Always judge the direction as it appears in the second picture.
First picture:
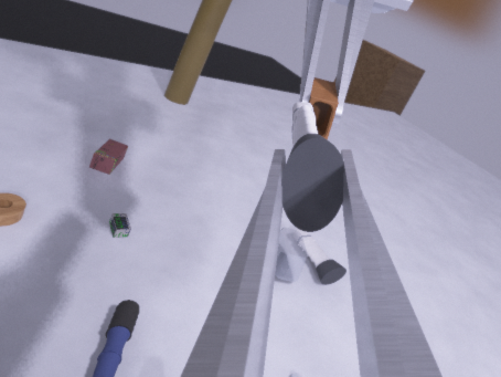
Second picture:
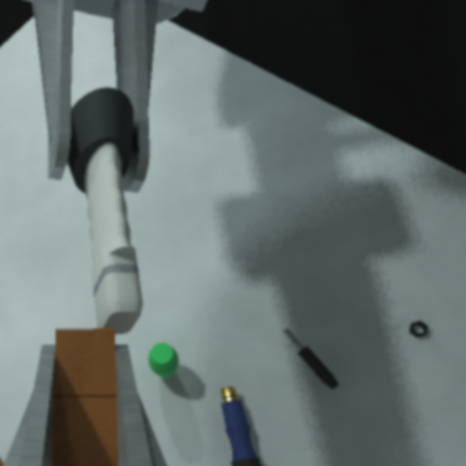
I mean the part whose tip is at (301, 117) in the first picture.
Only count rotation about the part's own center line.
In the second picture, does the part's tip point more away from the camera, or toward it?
toward
